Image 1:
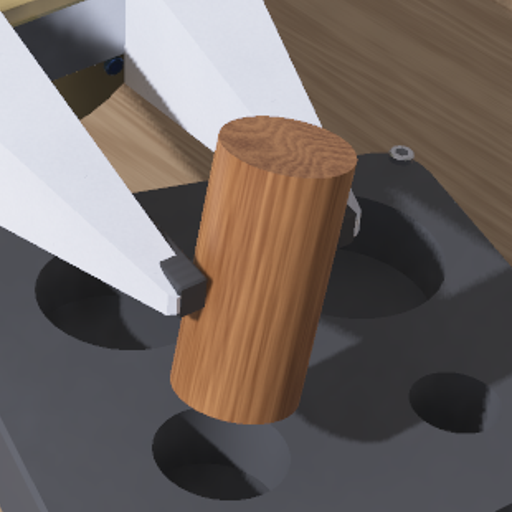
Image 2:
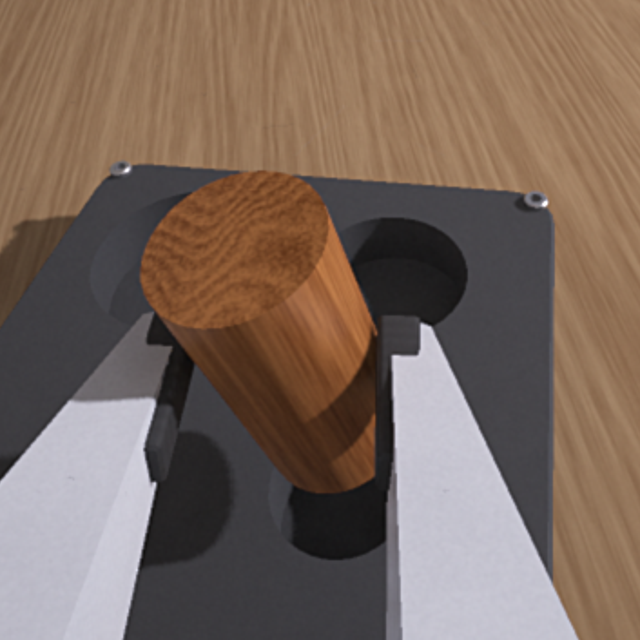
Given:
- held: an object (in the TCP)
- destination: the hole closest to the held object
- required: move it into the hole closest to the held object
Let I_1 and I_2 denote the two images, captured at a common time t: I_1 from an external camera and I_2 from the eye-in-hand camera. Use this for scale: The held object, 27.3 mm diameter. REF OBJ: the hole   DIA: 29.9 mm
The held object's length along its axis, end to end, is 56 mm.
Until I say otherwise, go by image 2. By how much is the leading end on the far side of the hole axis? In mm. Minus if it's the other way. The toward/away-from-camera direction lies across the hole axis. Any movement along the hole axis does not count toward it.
2.1

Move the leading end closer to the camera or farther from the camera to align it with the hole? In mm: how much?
closer, 2.1 mm

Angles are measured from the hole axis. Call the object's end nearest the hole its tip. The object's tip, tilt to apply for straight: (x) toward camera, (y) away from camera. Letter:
x

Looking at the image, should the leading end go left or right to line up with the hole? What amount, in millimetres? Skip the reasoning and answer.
left, 1.3 mm
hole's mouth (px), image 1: [221, 452]
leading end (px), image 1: [234, 388]
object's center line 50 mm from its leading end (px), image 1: [281, 173]
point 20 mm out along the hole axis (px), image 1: [231, 381]
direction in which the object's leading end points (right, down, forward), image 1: [-0.14, 0.85, 0.50]
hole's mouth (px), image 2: [340, 483]
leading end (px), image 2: [335, 420]
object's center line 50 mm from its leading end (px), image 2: [248, 267]
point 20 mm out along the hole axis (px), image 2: [330, 432]
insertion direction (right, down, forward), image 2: [0.06, 0.77, 0.64]
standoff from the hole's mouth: 20.4 mm
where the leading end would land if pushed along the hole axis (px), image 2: [345, 472]
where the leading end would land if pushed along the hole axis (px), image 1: [224, 460]
